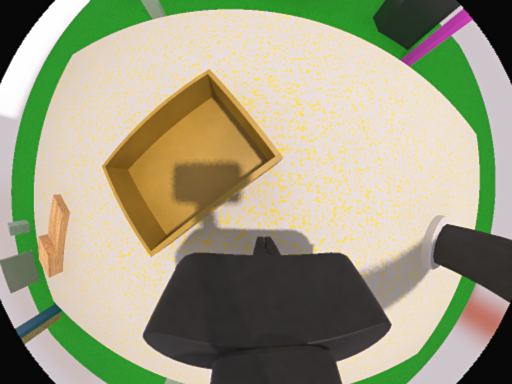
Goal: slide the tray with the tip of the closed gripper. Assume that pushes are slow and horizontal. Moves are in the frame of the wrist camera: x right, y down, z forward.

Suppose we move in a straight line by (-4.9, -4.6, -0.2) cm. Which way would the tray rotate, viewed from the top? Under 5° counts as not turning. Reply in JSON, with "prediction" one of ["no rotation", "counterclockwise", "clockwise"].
{"prediction": "no rotation"}
